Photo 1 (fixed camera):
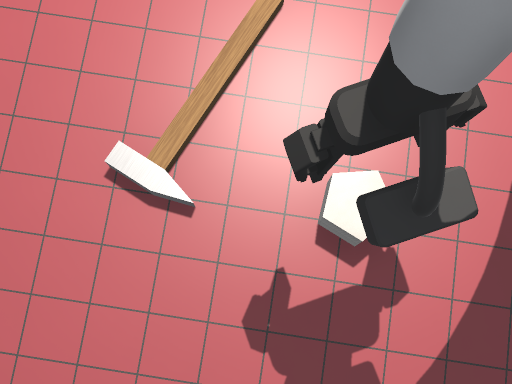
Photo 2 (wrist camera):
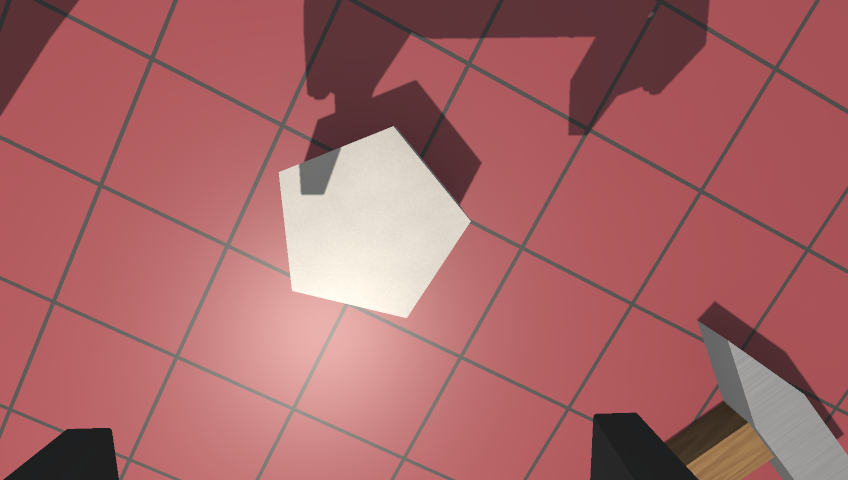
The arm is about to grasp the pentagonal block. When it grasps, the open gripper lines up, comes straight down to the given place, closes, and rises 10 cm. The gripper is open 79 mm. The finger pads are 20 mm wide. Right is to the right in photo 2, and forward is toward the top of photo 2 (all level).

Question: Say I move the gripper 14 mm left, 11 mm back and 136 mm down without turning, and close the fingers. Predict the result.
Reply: A finger catches its edge, and pushes it aside.

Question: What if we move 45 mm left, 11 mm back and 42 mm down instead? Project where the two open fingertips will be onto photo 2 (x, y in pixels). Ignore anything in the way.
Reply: (28, 417) and (352, 408)

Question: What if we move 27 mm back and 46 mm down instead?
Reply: (224, 461) and (526, 452)
